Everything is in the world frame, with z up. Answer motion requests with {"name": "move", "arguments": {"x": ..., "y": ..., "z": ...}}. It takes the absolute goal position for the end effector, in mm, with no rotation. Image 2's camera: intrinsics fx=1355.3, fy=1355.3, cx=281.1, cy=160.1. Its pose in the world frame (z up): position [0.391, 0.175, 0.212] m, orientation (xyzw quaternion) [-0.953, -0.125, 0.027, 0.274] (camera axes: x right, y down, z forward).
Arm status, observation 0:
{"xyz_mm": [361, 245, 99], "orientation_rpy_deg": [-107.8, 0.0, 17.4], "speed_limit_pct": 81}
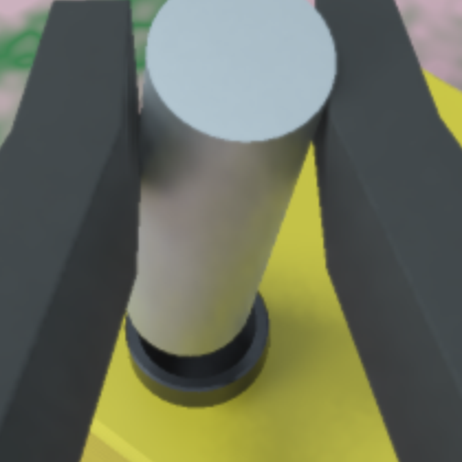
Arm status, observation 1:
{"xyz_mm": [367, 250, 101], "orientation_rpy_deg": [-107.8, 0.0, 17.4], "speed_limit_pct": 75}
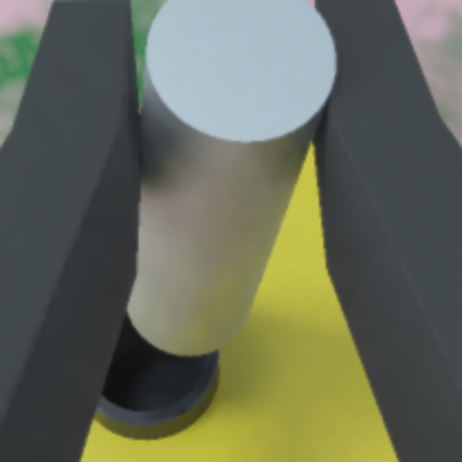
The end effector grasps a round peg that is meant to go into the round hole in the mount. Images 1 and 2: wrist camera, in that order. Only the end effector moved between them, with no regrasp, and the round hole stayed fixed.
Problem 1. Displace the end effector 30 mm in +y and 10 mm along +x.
{"name": "move", "arguments": {"x": 377, "y": 280, "z": 101}}

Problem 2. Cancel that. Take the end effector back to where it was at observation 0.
{"name": "move", "arguments": {"x": 361, "y": 245, "z": 99}}

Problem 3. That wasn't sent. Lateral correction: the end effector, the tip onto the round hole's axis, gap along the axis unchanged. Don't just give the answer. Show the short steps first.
Now at [367, 250, 101]
Move by [-6, -2, 0]
x: 367 - 6 = 361
y: 250 - 2 = 248
z: 101 + 0 = 101
Final answer: {"name": "move", "arguments": {"x": 361, "y": 248, "z": 101}}
